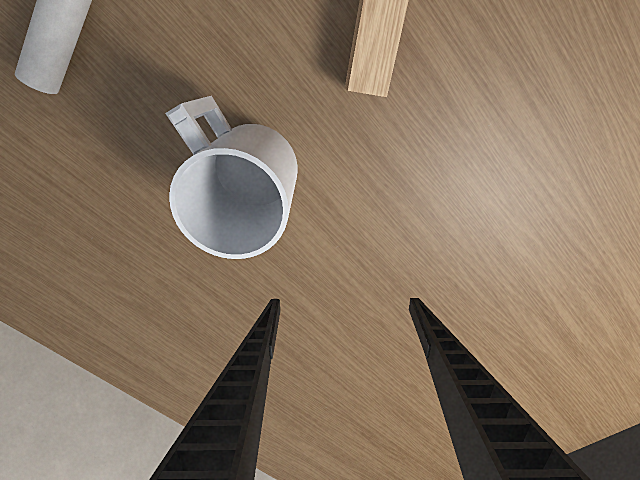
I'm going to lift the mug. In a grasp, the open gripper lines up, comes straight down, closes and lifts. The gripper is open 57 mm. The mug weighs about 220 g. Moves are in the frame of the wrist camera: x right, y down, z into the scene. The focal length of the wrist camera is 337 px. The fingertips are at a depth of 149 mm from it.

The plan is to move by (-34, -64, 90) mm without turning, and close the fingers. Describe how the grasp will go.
It's held firmly, and lifts cleanly.
